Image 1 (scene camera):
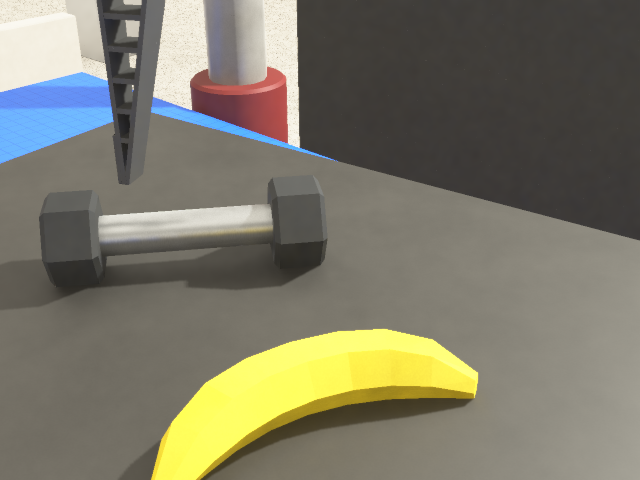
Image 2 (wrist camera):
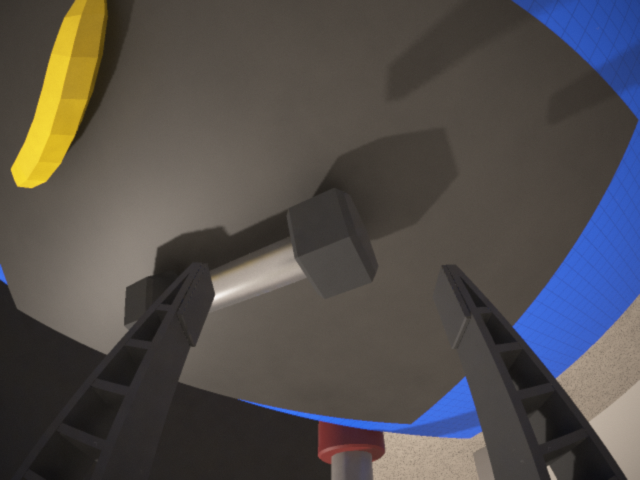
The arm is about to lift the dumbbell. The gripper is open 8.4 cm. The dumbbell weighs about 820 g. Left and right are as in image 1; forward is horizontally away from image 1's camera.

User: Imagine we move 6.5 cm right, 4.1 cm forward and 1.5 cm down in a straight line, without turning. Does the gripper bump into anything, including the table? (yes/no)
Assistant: no
